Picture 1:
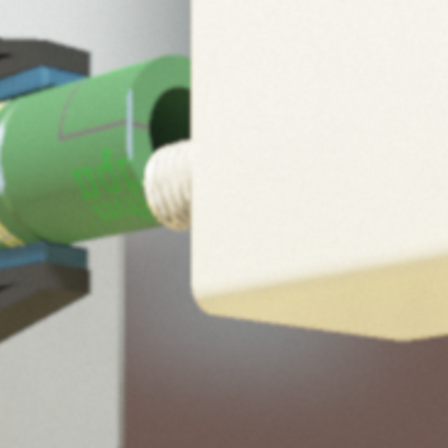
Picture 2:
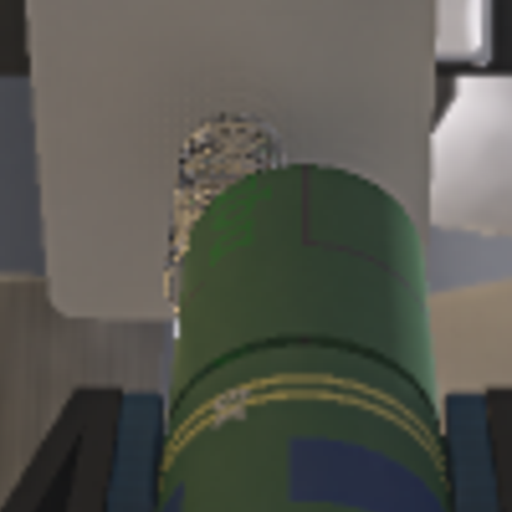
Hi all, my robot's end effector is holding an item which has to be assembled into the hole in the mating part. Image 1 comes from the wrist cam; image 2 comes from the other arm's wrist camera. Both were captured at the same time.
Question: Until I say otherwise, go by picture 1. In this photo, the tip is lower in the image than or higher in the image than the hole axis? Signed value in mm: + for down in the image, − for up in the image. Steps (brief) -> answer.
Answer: Tip at (173,189), hole at (185,137)
Gap along the axis ≈ 0.2 mm
Pushed straight in, it lands at (172,189)
Its miss has a component of 47.7 px down in the image
Scale that way ≈ 10.85 px/mm
Offset = 47.7 / 10.85 = 4.4 mm
=> 4.4

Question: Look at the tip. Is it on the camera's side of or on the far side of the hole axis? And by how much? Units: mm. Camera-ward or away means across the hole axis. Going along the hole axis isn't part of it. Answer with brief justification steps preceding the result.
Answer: Tip at (173,189), hole at (185,137)
Gap along the axis ≈ 0.2 mm
Pushed straight in, it lands at (172,189)
Its miss has a component of 24.0 px towards the camera
Scale that way ≈ 7.45 px/mm
Offset = 24.0 / 7.45 = 3.2 mm
=> Camera's side, 3.2 mm
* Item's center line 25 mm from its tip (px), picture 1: (380,145)
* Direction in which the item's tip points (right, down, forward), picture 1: [-0.72, 0.00, 0.70]
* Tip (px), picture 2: (224,288)
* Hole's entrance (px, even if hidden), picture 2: (303,268)
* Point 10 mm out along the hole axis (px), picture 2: (304,189)
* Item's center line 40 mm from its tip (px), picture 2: (243,26)
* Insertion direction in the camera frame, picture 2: [0.00, 0.41, -0.91]
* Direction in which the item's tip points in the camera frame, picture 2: [0.00, 0.41, -0.91]
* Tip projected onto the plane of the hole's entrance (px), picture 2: (224,289)
